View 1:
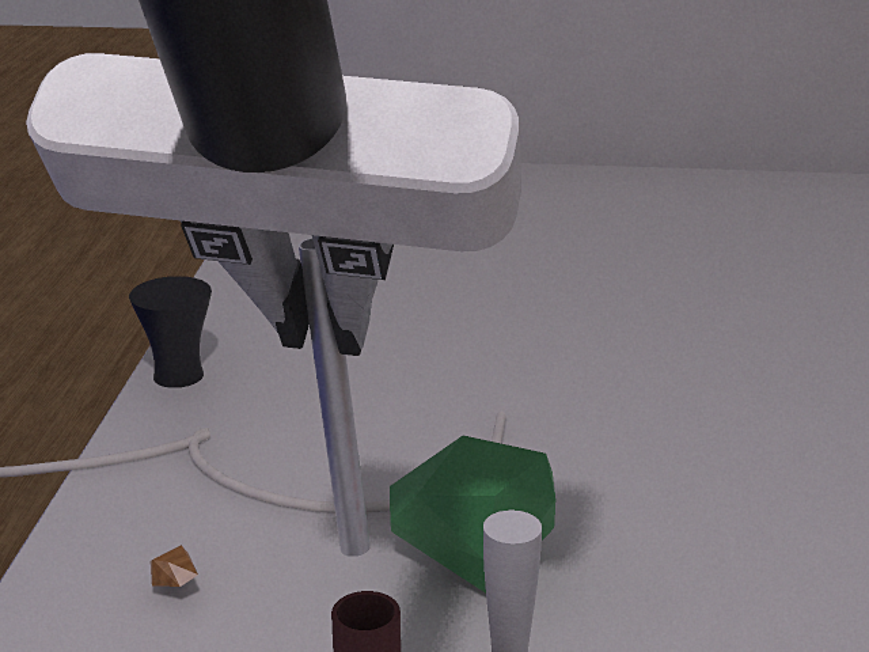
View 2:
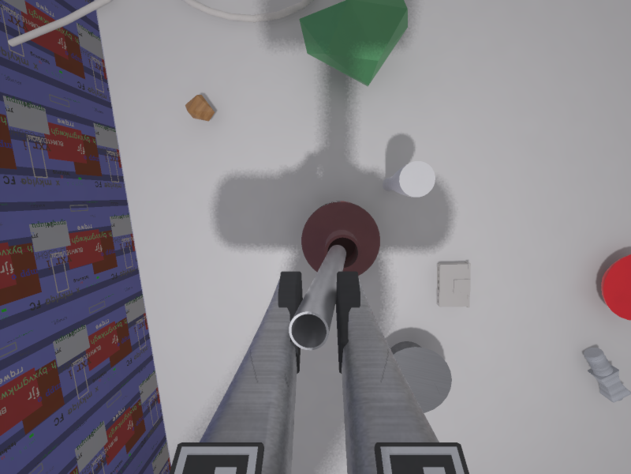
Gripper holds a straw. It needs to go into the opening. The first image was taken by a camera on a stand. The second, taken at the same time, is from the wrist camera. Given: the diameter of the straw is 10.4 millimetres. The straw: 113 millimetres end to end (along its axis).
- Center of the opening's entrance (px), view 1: [365, 611]
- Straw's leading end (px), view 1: [355, 547]
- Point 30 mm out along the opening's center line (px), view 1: [363, 540]
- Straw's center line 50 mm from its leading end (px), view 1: [338, 421]
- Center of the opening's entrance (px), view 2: [342, 252]
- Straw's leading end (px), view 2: [337, 253]
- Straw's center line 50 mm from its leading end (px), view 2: [329, 273]
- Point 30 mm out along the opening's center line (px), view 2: [344, 261]
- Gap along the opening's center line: 24.0 mm
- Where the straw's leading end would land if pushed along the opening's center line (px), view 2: [336, 247]
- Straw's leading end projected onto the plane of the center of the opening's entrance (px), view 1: [357, 604]
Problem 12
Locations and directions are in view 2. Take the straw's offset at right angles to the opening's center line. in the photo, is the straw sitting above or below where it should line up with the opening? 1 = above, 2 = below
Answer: 1
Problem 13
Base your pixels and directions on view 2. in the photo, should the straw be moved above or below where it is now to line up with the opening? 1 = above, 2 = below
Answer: 2
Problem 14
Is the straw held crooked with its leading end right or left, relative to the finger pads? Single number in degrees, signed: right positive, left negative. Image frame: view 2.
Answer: 6.7
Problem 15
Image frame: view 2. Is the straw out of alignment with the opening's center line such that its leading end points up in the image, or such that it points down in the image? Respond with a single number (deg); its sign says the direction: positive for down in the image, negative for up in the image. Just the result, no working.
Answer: -0.3
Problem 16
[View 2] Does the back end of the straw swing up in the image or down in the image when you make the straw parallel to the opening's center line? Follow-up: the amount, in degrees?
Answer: Up, 0.3°
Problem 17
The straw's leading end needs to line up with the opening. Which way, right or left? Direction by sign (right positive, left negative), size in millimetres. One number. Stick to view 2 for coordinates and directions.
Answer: 3.9
